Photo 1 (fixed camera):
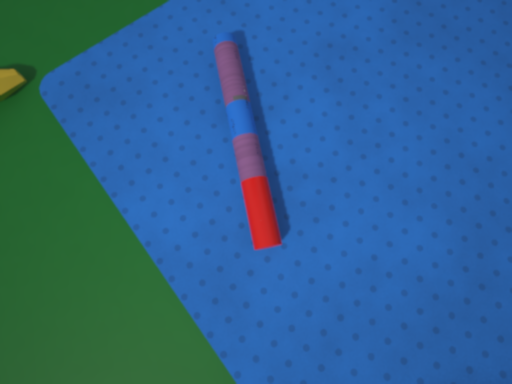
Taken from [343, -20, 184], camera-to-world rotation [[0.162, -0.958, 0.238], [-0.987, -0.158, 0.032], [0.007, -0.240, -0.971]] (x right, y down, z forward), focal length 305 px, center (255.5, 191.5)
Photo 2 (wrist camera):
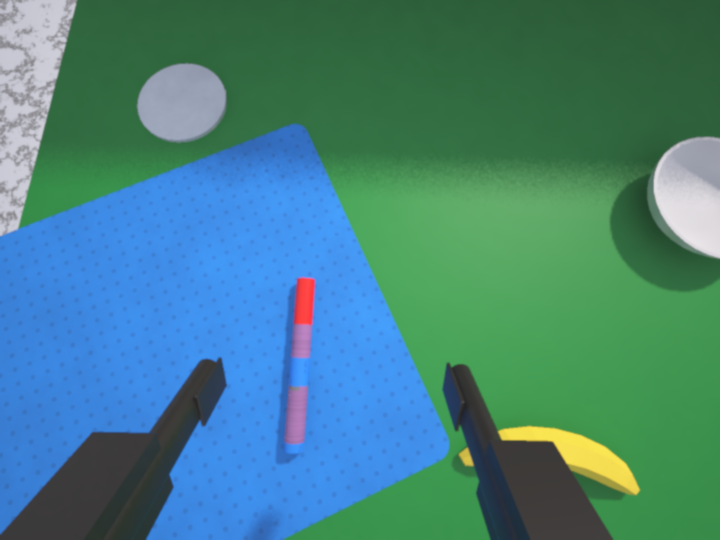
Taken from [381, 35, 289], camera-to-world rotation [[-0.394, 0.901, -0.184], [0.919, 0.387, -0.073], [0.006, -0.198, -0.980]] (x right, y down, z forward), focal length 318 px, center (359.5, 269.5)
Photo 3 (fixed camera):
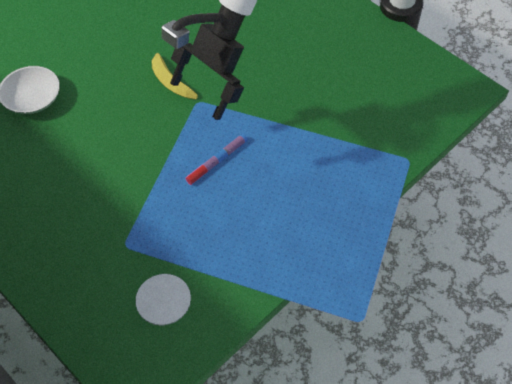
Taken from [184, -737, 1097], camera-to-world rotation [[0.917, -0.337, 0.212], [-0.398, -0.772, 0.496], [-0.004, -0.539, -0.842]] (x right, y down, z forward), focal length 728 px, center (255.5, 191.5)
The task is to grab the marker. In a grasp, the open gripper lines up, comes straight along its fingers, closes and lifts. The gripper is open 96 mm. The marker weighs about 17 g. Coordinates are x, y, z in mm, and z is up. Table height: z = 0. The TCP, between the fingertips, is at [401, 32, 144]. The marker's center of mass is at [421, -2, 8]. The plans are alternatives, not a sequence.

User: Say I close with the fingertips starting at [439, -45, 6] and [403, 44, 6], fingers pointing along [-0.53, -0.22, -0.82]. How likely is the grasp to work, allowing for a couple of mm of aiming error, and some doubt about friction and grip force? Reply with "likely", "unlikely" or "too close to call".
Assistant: likely

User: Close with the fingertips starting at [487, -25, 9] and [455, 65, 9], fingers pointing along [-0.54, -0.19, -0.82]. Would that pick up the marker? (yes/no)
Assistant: yes

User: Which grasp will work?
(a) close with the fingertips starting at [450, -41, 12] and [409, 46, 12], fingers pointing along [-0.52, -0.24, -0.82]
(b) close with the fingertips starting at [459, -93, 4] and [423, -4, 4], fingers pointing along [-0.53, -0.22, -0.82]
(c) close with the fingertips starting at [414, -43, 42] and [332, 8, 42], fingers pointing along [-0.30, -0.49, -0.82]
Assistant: (a)

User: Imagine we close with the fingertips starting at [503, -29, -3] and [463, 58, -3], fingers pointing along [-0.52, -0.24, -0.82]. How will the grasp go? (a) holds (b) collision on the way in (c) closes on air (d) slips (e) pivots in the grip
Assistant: b

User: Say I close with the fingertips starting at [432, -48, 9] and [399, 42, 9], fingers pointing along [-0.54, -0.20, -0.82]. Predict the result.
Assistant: It's held firmly, and lifts cleanly.

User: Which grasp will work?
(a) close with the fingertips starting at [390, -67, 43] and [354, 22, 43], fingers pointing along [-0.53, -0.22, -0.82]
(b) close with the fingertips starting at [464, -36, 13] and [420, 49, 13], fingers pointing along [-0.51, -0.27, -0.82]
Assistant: (b)

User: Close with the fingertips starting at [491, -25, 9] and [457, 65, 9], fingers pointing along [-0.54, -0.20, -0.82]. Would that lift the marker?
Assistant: Yes.
